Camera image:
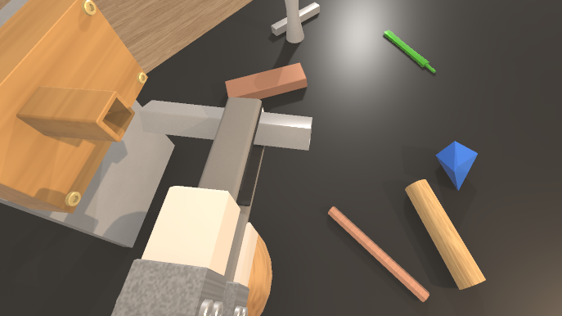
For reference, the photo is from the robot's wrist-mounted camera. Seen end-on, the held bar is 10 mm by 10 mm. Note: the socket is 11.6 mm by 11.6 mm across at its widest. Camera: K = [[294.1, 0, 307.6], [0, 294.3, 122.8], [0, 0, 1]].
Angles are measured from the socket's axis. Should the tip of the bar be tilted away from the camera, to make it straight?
Yes
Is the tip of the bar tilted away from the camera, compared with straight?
No
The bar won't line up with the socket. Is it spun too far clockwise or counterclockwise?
It's spun 28° too far clockwise.
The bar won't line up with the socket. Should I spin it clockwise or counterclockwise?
Spin it 28° counterclockwise.
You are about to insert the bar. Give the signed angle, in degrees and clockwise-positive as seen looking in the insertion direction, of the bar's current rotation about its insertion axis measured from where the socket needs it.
+28°
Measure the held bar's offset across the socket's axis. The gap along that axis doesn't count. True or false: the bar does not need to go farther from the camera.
True
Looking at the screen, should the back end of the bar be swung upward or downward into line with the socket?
upward
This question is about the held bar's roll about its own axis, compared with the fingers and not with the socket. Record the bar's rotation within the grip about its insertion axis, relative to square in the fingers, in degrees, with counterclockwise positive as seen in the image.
-27°
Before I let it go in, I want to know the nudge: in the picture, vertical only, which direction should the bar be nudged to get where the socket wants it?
Down
